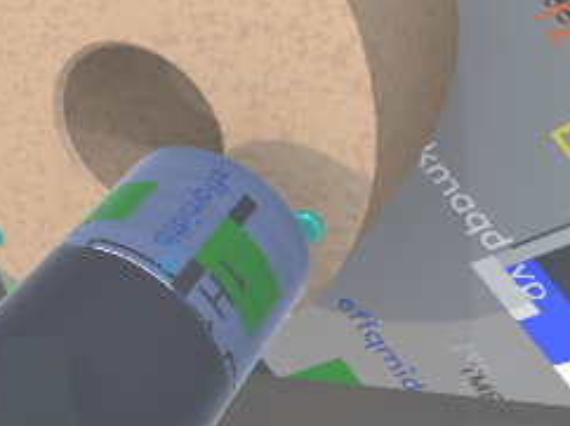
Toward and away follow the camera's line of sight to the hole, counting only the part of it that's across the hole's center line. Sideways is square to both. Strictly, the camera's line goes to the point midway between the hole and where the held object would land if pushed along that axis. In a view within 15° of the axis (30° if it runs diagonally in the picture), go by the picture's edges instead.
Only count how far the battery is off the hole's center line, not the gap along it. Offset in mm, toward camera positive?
7.2 mm
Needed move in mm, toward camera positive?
-7.2 mm
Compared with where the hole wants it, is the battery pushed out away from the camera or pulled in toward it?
Pulled in
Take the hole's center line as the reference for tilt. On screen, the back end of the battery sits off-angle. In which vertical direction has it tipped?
Down
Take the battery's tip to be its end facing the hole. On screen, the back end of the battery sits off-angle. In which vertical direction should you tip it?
Up
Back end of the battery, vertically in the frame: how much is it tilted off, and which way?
3°, down
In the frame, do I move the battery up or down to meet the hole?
up
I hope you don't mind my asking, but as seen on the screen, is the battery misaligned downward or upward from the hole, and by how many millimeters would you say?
Downward, 20.9 mm
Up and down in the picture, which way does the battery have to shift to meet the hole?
Up
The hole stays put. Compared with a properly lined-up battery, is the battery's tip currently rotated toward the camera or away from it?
The tip is rotated 3° toward the camera.
